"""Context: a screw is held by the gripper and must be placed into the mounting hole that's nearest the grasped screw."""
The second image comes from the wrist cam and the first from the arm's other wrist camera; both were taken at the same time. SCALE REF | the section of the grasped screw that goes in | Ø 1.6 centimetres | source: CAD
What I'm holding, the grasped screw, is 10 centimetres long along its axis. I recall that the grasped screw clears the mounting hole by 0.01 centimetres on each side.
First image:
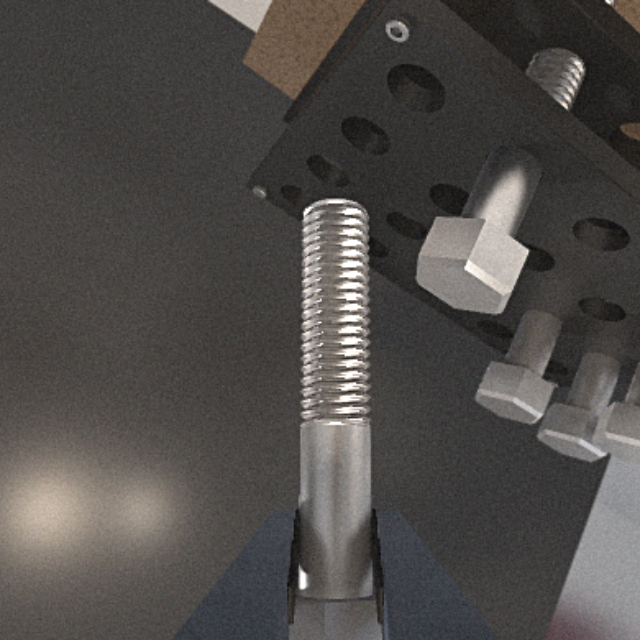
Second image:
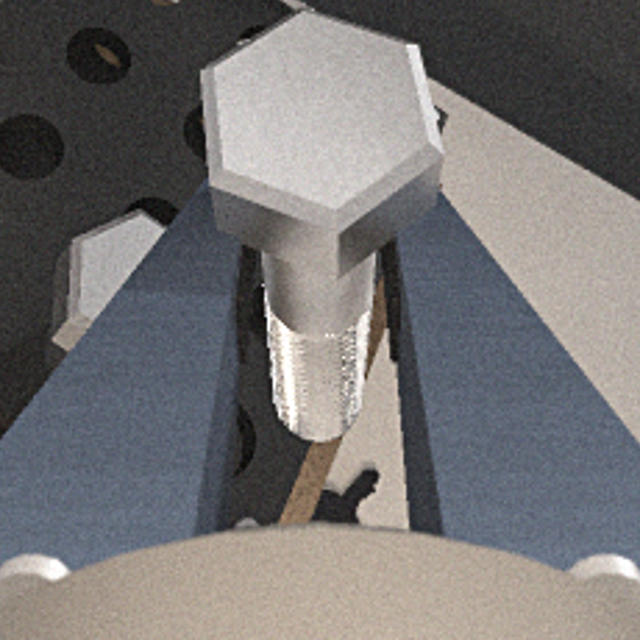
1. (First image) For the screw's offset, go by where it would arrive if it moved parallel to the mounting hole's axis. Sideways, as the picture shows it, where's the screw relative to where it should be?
Too far left
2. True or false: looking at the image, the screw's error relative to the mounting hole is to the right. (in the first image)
False
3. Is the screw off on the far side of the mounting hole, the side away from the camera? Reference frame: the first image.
No
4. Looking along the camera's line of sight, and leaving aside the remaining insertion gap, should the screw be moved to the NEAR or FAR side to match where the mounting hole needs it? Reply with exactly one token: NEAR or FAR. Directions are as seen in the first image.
FAR
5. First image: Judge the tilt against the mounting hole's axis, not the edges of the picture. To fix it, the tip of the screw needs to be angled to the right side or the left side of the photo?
It needs to be angled to the right side.
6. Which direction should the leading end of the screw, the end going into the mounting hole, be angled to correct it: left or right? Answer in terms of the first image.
right
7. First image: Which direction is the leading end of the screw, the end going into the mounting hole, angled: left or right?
left
